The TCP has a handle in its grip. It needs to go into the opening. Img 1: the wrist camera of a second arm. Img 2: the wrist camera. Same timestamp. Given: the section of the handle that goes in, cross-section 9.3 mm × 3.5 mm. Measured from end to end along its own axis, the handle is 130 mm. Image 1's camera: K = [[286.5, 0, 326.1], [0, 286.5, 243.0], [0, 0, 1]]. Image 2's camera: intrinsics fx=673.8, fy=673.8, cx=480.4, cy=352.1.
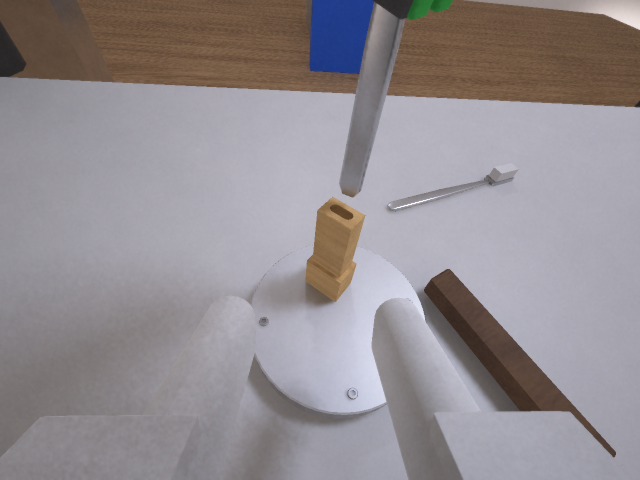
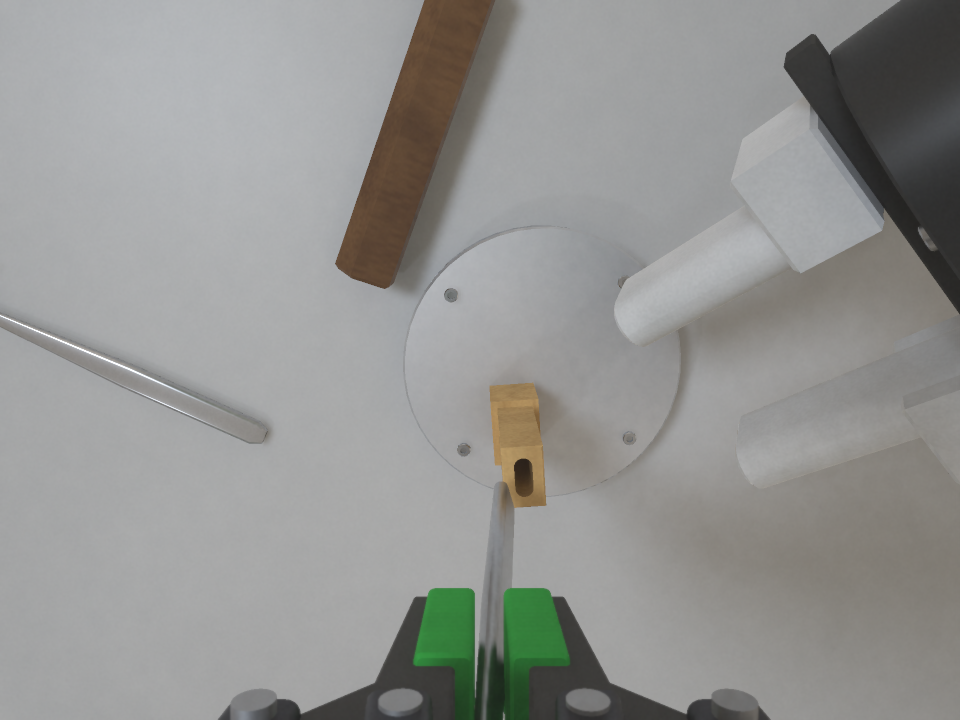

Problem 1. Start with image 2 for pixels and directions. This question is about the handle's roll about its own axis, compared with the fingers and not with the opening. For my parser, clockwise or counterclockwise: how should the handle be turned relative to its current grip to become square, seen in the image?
clockwise

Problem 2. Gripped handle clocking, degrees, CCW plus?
+16°

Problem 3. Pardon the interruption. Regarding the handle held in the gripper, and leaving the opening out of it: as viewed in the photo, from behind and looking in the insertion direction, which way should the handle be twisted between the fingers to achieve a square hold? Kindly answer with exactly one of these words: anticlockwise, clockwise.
clockwise

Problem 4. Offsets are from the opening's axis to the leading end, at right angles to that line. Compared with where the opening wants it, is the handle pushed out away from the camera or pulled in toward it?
Pushed out

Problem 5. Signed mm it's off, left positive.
5.2 mm

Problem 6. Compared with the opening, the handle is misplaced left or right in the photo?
Left

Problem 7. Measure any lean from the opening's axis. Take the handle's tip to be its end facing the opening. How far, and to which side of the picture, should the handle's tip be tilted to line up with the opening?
4° to the left

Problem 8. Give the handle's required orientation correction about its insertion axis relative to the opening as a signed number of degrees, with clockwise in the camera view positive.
12°

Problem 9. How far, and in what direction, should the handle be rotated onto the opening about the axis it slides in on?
12 degrees clockwise
